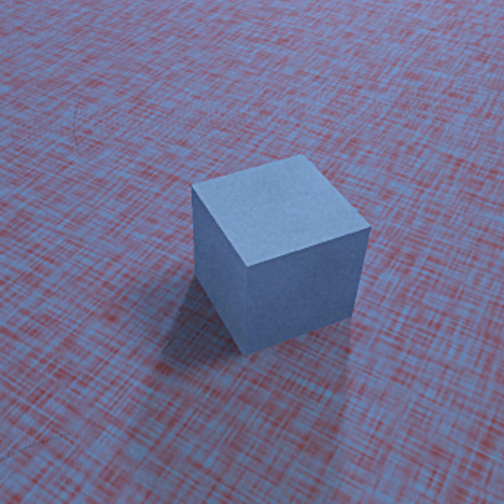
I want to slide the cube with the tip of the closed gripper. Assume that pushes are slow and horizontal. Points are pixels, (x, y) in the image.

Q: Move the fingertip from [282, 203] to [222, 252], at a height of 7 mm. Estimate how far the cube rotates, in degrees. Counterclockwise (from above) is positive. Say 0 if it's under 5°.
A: 28
